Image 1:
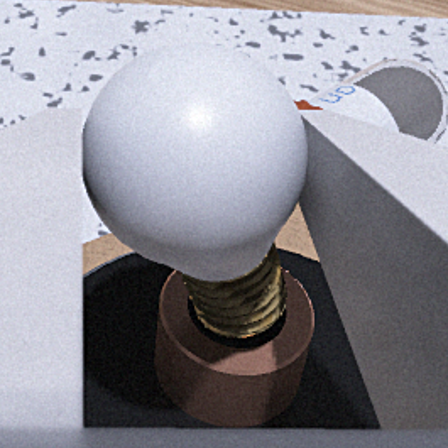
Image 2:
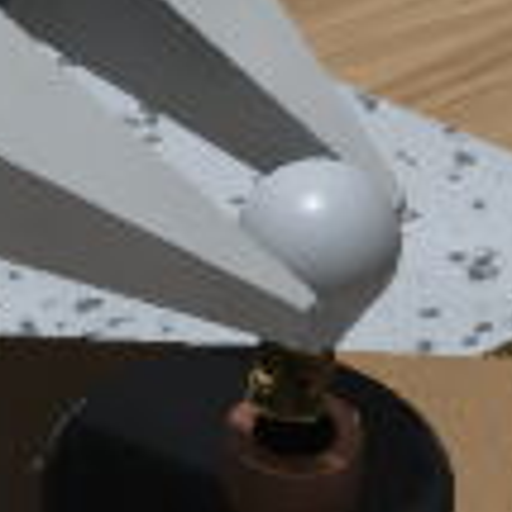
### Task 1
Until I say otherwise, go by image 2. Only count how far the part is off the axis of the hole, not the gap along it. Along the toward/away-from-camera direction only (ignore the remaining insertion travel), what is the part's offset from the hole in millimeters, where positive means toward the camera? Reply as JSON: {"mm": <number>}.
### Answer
{"mm": -1}
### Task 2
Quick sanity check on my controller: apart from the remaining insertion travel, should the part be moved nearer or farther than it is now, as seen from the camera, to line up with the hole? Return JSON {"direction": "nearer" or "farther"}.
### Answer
{"direction": "nearer"}
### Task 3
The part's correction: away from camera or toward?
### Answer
Toward the camera.
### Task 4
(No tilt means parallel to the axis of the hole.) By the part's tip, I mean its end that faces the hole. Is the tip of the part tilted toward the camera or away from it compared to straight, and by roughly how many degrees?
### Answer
Toward the camera, 17°
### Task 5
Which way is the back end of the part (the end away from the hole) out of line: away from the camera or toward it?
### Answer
Away from the camera
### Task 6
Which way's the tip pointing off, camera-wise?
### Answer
Toward the camera.
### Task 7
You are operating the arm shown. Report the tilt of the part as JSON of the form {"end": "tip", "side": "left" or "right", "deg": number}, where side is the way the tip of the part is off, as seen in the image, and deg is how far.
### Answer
{"end": "tip", "side": "left", "deg": 7}
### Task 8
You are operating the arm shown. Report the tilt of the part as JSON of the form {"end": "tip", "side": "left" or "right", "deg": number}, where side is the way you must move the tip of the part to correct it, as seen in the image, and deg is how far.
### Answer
{"end": "tip", "side": "right", "deg": 7}
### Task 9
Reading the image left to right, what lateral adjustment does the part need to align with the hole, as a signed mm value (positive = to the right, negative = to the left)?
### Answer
+2 mm
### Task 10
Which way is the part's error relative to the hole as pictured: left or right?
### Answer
Left
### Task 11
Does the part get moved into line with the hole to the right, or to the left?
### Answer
right
